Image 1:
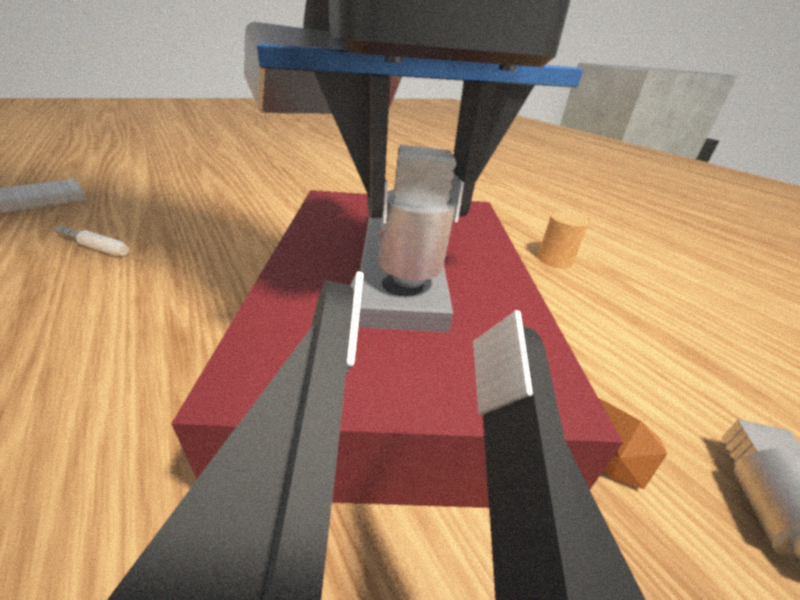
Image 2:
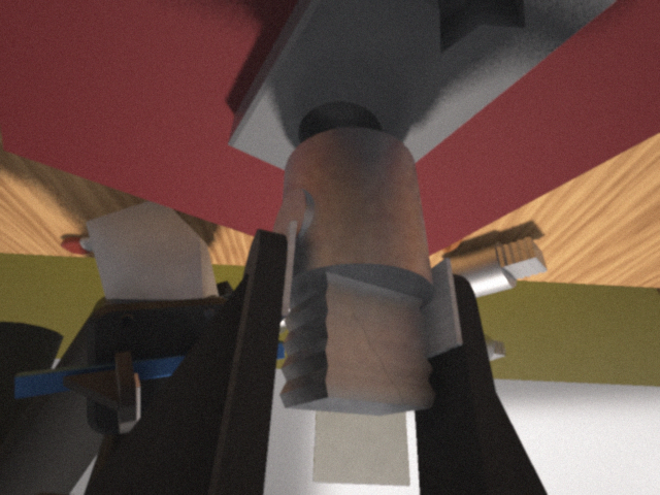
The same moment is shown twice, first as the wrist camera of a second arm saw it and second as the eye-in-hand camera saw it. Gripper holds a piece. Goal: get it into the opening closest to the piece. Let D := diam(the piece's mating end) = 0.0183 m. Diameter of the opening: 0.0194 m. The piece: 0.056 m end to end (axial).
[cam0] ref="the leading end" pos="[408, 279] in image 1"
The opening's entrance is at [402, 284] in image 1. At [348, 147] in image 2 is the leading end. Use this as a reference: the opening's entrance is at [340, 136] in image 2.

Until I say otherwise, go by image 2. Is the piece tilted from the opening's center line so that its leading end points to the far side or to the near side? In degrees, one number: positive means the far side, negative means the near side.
-1
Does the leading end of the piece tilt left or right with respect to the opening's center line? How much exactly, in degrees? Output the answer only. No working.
2° left
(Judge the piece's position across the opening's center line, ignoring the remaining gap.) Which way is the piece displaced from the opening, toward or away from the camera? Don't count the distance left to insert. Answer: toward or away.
away
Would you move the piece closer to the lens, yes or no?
Yes
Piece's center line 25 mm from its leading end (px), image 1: [415, 228]
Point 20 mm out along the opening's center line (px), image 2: [338, 206]
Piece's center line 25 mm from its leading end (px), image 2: [352, 241]
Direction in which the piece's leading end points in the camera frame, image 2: [0.00, -0.87, 0.50]
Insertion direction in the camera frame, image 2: [0.03, -0.86, 0.51]
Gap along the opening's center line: 0.002 m
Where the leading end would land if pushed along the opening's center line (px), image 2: [348, 140]
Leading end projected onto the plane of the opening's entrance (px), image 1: [407, 284]
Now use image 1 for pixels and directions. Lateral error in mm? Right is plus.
2 mm
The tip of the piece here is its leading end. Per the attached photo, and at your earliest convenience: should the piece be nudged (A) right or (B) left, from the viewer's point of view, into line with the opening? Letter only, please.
B
